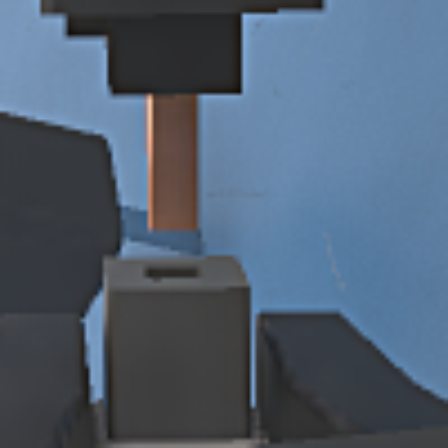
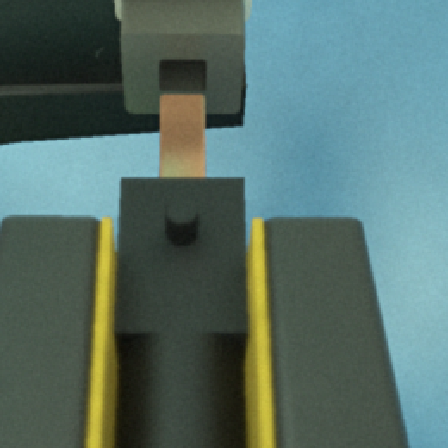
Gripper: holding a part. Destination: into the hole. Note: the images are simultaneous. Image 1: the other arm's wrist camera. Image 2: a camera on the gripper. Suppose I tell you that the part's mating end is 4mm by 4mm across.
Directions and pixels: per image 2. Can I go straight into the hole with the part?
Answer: Yes. It's lined up and straight, so guide it straight in.

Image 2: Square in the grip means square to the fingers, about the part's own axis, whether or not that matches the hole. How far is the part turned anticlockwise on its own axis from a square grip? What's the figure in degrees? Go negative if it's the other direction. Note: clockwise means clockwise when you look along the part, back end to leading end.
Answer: 0
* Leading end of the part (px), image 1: x=173, y=225
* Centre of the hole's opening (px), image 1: x=173, y=272
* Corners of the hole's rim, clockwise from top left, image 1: x=143, y=266, x=200, y=265, x=204, y=278, x=146, y=279
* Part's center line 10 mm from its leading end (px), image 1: x=172, y=101
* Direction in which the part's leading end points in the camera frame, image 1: [0.02, 0.99, 0.14]
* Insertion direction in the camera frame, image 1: [0.02, 0.99, 0.14]
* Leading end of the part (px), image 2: x=182, y=108
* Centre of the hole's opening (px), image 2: x=182, y=75
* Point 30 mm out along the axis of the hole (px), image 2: x=181, y=375
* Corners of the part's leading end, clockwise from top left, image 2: x=160, y=93, x=205, y=94, x=204, y=121, x=161, y=121
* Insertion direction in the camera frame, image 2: [0.00, -0.85, 0.53]
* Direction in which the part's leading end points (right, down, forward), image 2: [0.00, -0.85, 0.53]
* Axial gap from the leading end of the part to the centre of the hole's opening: 3.8 mm
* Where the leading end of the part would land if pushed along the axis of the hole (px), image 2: x=182, y=75
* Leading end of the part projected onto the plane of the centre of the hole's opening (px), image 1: x=173, y=272
